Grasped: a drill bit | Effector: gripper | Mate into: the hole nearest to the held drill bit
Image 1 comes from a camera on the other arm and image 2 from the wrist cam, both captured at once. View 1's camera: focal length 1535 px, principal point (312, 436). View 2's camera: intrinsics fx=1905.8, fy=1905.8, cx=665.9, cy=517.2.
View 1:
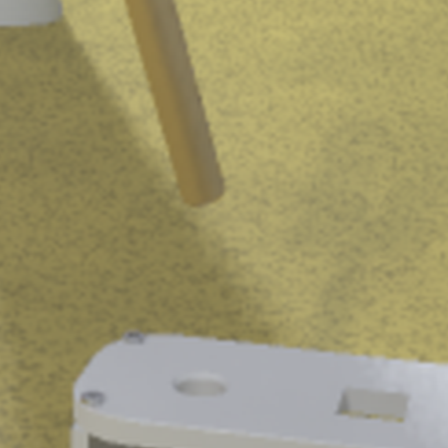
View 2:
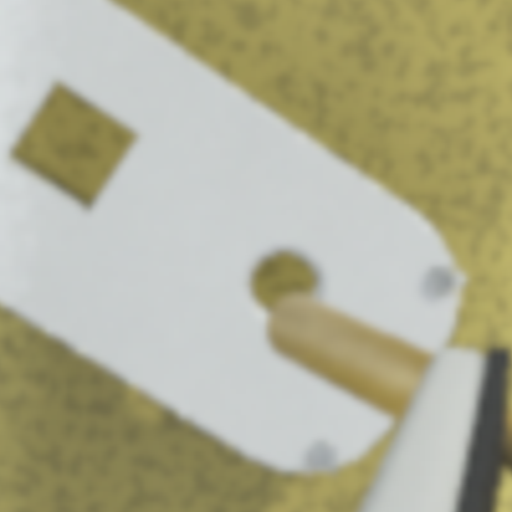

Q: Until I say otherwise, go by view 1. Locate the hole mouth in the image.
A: (201, 384)

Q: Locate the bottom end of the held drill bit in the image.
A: (205, 199)

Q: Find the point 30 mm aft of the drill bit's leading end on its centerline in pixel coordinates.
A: (157, 28)

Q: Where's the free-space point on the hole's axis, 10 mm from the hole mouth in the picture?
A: (202, 332)

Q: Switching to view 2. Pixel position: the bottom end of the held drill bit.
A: (296, 326)

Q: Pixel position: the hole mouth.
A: (284, 286)

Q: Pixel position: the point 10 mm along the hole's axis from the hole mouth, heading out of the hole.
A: (287, 295)

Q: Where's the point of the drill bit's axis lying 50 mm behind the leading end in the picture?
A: (478, 419)

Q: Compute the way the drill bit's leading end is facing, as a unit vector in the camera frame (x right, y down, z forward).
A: [-0.50, -0.26, 0.83]

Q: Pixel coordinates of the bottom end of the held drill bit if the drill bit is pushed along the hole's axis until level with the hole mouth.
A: (284, 290)

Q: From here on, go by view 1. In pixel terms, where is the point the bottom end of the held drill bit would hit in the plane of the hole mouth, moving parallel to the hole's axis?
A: (200, 383)

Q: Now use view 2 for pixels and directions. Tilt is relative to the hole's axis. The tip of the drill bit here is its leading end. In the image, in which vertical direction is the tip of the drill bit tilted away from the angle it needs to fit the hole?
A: Up

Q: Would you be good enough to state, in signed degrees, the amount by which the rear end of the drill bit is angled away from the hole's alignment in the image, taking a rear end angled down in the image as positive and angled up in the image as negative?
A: +3°

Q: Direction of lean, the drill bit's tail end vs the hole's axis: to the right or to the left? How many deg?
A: right, 17°
